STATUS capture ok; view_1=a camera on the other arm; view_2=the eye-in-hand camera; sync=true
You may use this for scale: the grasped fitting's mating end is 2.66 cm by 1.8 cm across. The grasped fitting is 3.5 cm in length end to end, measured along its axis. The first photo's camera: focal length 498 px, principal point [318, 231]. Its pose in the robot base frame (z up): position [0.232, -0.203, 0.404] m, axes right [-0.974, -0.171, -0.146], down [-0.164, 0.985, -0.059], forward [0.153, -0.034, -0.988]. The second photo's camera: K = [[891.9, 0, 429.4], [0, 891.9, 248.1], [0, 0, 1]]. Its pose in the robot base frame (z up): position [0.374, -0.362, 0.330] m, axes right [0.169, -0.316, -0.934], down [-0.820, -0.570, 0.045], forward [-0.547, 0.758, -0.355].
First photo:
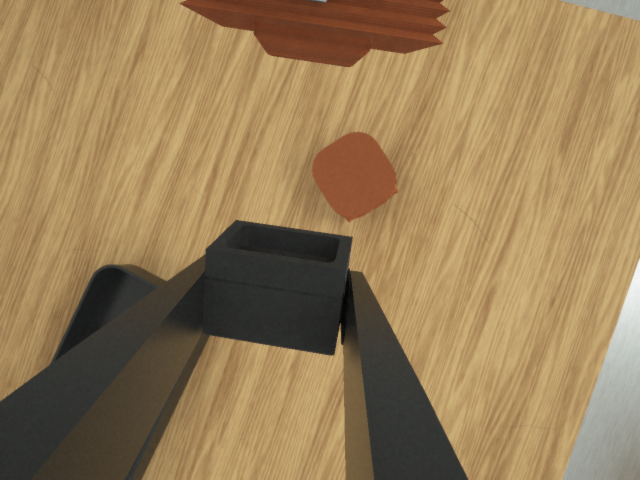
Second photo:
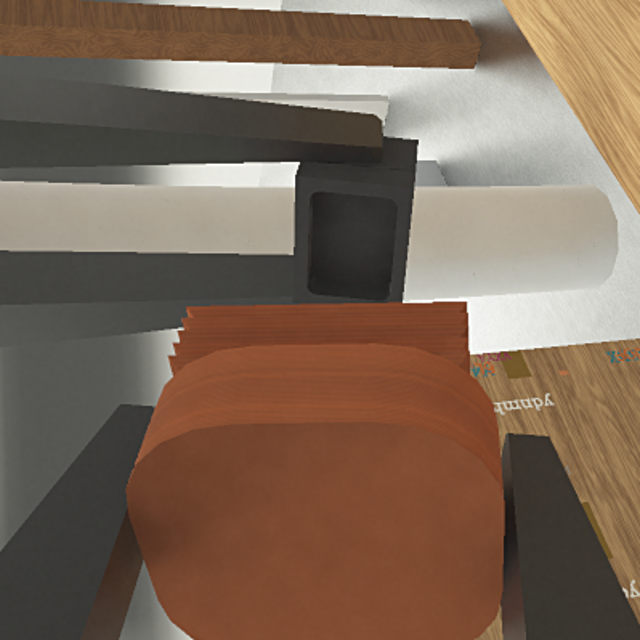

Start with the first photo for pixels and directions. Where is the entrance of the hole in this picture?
[285, 242]
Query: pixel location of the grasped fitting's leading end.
[310, 60]
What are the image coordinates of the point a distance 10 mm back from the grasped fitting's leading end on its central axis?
[315, 16]
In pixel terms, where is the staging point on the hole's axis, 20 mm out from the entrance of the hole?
[292, 168]
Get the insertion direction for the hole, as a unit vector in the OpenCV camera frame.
[-0.11, 0.94, 0.31]
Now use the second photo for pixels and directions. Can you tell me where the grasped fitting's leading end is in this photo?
[343, 393]
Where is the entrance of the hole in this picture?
[350, 248]
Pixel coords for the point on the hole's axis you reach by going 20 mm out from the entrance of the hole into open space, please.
[341, 301]
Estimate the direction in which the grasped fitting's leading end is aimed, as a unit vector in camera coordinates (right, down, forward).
[0.01, -0.57, 0.82]
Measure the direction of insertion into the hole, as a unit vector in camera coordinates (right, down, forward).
[0.03, -0.55, 0.83]
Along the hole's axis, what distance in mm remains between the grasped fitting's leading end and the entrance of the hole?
46.0 mm
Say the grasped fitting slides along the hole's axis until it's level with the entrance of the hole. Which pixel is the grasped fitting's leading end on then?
[365, 254]
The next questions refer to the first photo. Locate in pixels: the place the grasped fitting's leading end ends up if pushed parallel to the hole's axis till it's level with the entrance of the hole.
[292, 239]
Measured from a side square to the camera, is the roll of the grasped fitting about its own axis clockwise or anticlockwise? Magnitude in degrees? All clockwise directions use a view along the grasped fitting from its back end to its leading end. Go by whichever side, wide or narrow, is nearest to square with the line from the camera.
Clockwise, 1°
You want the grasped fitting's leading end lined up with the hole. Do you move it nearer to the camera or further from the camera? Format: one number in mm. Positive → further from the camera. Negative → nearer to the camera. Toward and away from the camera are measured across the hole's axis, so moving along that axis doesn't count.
-3.1
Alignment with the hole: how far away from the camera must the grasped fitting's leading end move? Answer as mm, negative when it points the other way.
-3.1
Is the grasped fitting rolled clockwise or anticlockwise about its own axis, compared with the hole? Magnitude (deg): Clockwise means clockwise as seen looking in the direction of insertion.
Anticlockwise, 7°
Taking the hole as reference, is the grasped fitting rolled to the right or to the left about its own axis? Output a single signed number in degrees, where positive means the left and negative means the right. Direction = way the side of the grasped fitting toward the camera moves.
-7
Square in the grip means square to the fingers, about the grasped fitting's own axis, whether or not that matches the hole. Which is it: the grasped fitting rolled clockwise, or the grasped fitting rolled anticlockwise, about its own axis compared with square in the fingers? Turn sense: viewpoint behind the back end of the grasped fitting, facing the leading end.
Anticlockwise
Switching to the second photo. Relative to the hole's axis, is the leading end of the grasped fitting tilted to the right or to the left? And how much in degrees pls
Left, 1°
